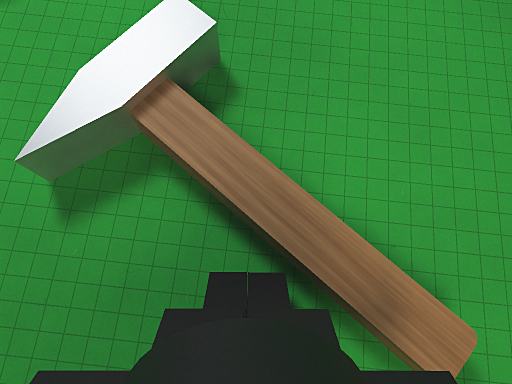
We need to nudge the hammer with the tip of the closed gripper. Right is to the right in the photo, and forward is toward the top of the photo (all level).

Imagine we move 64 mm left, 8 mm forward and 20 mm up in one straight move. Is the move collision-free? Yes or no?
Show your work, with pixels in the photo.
Path of the gripper's tip: (247, 287) to (45, 260)
Height above the table: 6 mm to 26 mm
Nothing is in the way.
Answer: Yes

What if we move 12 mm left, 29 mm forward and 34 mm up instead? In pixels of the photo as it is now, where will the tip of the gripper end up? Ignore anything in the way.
(209, 183)
